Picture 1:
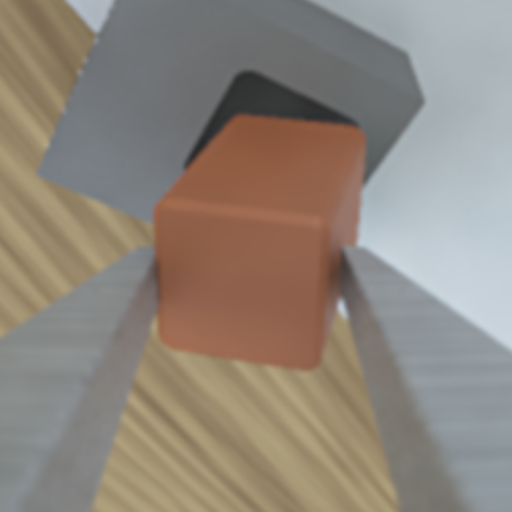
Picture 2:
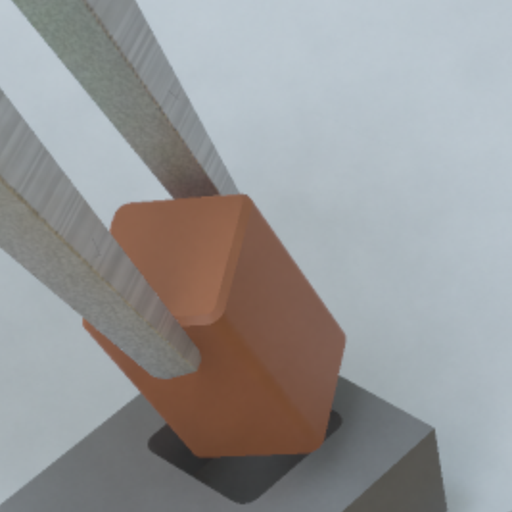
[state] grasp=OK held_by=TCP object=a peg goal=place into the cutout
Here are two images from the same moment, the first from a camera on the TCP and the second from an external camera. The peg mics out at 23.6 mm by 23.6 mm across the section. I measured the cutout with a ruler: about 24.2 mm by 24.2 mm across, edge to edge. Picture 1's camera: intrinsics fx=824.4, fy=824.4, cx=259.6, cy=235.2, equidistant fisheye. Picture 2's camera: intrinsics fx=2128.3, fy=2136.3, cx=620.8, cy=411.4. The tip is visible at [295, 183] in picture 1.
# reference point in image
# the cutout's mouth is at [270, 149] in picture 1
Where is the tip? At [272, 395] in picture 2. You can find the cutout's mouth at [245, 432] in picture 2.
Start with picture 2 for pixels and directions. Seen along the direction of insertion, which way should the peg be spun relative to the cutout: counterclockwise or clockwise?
It should be spun clockwise.
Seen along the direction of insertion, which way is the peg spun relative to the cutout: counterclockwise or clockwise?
It's spun counterclockwise.
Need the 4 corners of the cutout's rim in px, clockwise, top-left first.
[140, 445], [244, 360], [349, 419], [245, 509]
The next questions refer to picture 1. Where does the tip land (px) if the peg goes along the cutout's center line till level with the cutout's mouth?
[294, 168]
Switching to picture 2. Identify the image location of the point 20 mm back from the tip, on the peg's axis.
[219, 328]
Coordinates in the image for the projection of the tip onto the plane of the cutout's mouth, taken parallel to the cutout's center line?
[276, 415]
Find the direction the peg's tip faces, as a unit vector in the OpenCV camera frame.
[0.28, 0.52, 0.81]
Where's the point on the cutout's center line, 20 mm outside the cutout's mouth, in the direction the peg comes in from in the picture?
[223, 343]
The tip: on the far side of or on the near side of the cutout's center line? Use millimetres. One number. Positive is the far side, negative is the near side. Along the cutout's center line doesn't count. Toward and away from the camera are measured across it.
2.1
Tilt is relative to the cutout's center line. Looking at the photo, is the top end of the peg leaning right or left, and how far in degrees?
Left, 16°
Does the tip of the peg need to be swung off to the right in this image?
No.
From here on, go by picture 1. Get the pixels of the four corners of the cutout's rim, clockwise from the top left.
[241, 64], [365, 125], [296, 224], [178, 172]
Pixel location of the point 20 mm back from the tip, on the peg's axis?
[269, 231]
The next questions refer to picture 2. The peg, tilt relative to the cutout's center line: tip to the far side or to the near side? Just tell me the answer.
Far side
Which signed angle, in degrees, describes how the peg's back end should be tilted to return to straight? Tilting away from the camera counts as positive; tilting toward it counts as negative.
+7°
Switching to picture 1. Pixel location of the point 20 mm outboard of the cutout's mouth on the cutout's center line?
[271, 216]
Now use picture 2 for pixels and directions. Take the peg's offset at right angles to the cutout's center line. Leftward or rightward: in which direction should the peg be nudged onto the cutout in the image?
Leftward
